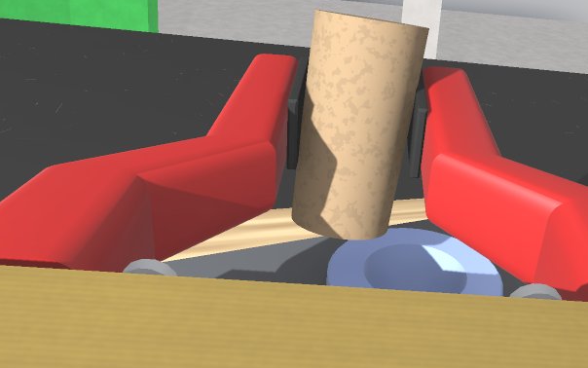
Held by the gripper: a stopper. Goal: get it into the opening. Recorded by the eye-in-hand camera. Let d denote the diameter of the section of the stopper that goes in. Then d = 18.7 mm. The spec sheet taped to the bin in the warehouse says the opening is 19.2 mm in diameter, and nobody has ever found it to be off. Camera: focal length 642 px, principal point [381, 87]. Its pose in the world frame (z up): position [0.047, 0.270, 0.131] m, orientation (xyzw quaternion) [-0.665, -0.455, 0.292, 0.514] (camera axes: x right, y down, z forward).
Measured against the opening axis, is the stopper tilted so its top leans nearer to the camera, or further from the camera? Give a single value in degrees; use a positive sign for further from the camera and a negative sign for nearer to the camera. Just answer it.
11
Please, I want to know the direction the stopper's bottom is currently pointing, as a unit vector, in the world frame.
[0.13, -0.15, -0.98]
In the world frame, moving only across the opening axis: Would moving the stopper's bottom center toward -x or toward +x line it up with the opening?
+x
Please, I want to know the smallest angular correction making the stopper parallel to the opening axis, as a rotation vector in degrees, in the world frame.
[9, 8, 0]
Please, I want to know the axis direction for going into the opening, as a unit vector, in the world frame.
[0.00, 0.00, -1.00]
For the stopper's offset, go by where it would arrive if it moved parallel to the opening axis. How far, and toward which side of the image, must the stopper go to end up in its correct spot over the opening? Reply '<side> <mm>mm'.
right 14.4mm
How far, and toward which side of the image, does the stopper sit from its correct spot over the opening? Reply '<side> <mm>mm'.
left 14.4mm
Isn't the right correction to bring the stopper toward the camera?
No
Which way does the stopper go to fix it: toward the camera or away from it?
Away from the camera, 1.5 mm.
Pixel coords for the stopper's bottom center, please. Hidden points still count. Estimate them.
[339, 221]
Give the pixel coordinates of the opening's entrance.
[415, 271]
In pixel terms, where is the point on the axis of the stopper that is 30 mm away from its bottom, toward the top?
[366, 55]
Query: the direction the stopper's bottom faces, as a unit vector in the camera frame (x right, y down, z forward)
[-0.16, 0.98, 0.12]
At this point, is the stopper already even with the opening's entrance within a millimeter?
no
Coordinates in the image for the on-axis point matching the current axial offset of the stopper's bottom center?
[420, 224]
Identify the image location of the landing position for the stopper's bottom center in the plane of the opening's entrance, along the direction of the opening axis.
[336, 269]
